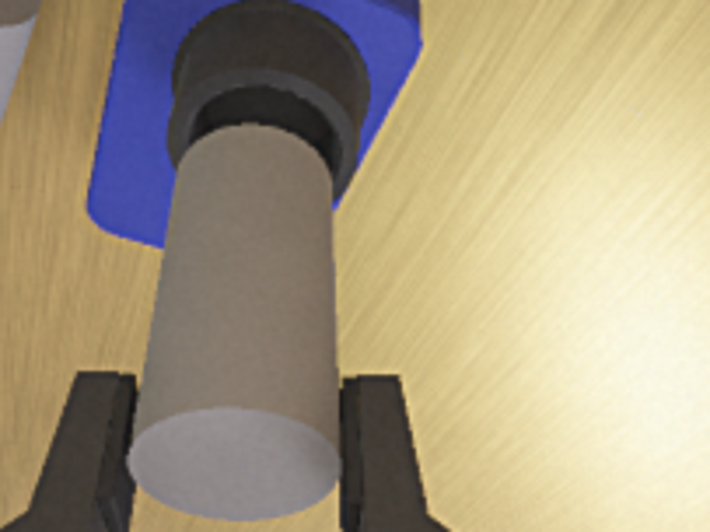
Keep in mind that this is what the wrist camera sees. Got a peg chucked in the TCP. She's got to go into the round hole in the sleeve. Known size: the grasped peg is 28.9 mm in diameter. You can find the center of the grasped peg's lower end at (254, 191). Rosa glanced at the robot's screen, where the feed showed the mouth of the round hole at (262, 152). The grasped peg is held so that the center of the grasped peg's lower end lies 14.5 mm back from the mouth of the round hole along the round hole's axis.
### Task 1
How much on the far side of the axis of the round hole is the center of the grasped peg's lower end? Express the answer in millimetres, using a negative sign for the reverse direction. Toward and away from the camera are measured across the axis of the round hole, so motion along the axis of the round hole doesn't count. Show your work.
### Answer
Tip at (254, 191), round hole at (262, 152)
Gap along the axis ≈ 14.5 mm
Pushed straight in, it lands at (261, 141)
Its miss has a component of 11.3 px toward the camera
Scale that way ≈ 4.03 px/mm
Offset = 11.3 / 4.03 = 2.8 mm
Answer: -2.8
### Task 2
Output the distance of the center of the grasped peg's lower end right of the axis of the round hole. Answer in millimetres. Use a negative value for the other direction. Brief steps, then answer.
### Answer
Tip at (254, 191), round hole at (262, 152)
Gap along the axis ≈ 14.5 mm
Pushed straight in, it lands at (261, 141)
Its miss has a component of 2.6 px left
Scale that way ≈ 5.11 px/mm
Offset = 2.6 / 5.11 = 0.5 mm
Answer: -0.5
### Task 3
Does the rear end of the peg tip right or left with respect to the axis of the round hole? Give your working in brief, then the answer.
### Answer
Tip at (254, 191)
50 mm back along its center line: (239, 414)
If it were straight, that would be at (219, 424)
The difference has a component of 17.5 px right
At about 6.94 px/mm, that's 17.5 / 6.94 = 2.5 mm
Its rear end leans asin(2.5 / 50) = 3° that way, so its tip points left
Answer: right
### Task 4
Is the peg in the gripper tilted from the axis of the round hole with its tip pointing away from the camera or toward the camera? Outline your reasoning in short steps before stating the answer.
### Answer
Tip at (254, 191)
50 mm back along its center line: (239, 414)
If it were straight, that would be at (219, 424)
The difference has a component of 11.4 px toward the camera
At about 3.61 px/mm, that's 11.4 / 3.61 = 3.2 mm
Its rear end leans asin(3.2 / 50) = 4° that way, so its tip points away from the camera
Answer: away
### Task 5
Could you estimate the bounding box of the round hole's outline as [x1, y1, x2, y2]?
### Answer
[189, 89, 336, 207]
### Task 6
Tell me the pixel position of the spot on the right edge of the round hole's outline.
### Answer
(335, 164)
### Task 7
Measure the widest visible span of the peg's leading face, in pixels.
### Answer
157 px
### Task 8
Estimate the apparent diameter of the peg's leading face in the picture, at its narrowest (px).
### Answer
123 px
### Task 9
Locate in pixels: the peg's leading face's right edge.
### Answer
(331, 201)
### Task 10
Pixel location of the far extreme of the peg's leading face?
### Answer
(246, 248)
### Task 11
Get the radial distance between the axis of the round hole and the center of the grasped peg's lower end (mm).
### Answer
2.9 mm
